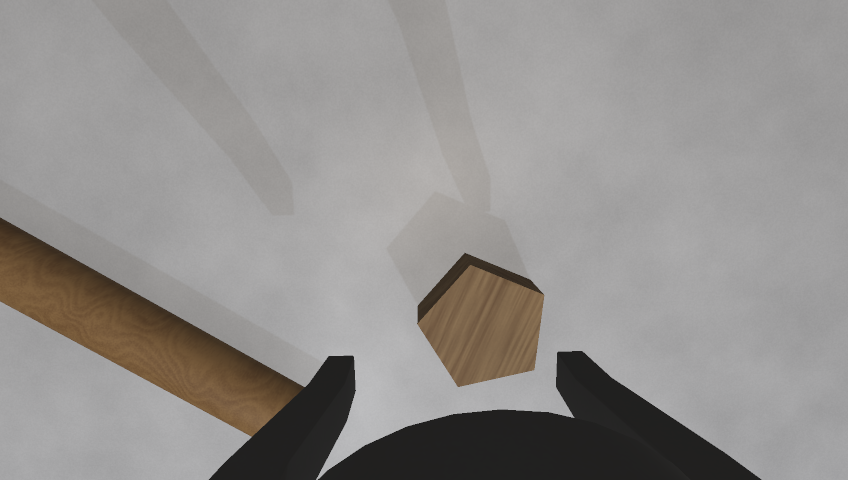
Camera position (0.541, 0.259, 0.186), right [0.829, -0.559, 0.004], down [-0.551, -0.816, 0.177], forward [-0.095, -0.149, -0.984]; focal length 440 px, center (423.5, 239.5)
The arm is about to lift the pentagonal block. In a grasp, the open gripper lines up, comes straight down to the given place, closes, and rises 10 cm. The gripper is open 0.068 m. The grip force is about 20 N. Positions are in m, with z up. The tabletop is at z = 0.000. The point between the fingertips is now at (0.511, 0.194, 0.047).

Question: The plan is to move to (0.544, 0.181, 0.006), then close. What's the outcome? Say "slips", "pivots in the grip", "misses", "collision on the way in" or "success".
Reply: collision on the way in

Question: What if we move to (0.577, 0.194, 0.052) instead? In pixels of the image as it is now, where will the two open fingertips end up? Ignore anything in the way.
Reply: (526, 270) and (744, 266)

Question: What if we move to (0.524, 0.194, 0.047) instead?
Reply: (385, 354) and (588, 350)

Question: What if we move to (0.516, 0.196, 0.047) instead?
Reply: (363, 362) and (566, 358)

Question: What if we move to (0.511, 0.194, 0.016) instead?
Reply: (366, 337) and (533, 334)
